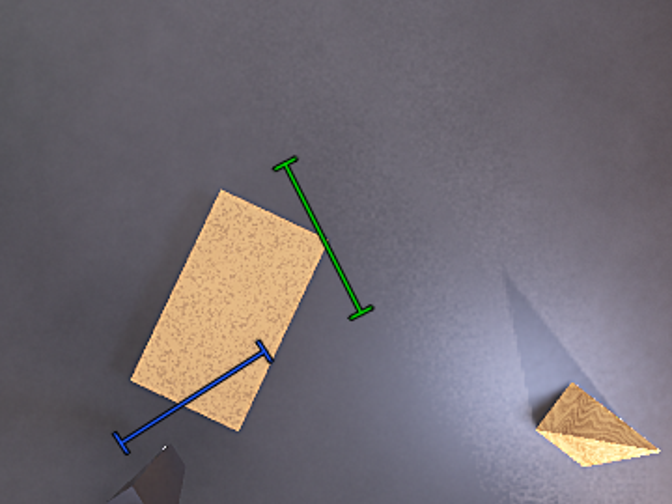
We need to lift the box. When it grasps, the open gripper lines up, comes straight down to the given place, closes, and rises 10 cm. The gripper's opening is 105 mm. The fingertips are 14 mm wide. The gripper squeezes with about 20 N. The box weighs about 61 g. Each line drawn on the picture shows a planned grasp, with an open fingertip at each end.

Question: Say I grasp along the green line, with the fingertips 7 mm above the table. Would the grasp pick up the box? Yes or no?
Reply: No
